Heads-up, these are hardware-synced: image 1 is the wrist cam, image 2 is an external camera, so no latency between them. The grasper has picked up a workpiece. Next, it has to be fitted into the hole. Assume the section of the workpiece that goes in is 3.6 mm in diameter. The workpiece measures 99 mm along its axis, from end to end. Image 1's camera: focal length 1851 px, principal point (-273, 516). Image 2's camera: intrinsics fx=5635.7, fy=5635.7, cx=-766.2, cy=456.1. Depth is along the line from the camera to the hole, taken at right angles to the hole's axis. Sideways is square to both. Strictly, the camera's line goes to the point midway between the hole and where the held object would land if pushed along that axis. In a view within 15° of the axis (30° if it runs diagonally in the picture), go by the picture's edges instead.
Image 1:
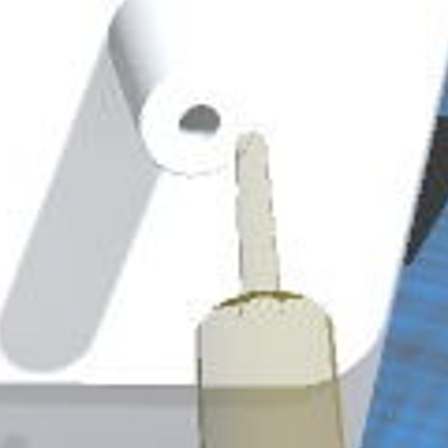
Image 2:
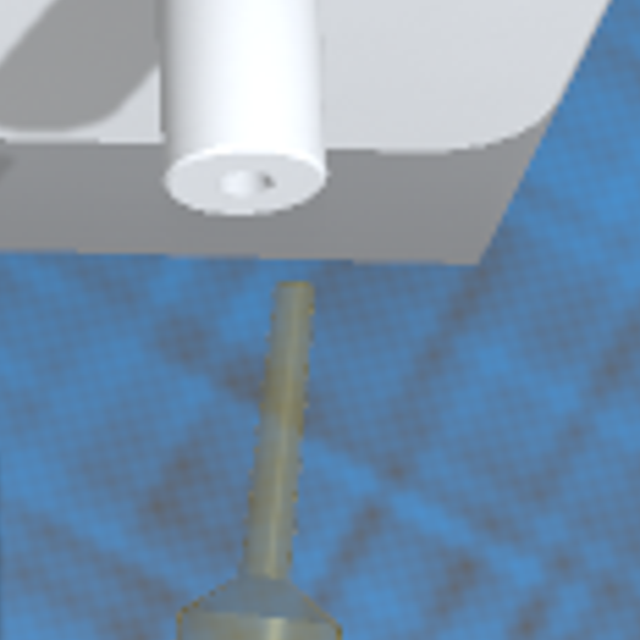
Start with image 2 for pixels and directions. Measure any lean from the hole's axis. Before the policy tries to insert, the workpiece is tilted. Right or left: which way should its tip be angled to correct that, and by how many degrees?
Left, 8 degrees
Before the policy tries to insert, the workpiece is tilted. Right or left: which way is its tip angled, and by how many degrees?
Right, 8 degrees
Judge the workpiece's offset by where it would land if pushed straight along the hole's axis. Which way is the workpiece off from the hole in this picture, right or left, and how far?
Right, 3.4 mm
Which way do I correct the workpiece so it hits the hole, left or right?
left
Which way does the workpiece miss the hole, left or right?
right
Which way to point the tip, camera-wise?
Away from the camera.
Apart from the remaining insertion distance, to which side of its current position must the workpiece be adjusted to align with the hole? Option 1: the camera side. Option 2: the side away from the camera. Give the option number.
2
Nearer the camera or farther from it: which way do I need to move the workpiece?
Farther from it.
